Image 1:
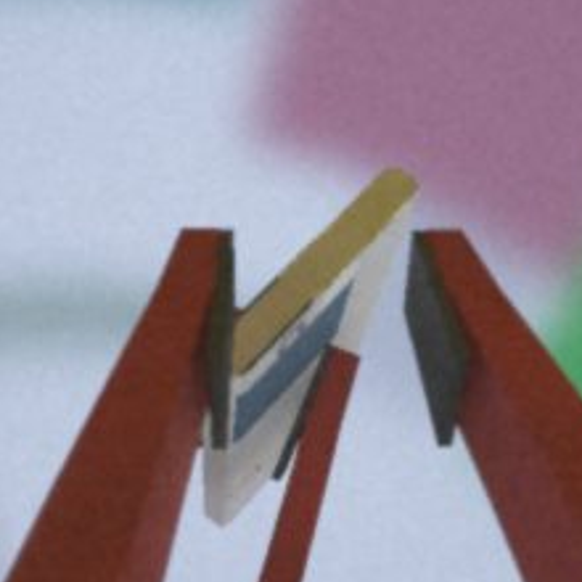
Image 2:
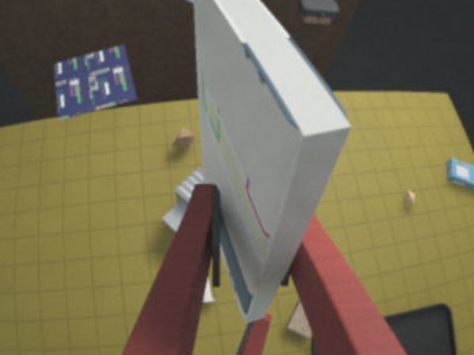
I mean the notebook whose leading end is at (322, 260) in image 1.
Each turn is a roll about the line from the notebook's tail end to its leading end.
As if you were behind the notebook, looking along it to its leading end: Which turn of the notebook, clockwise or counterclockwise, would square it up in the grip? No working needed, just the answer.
clockwise

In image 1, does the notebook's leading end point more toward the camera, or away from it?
toward

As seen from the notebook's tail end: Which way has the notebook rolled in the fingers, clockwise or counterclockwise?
counterclockwise
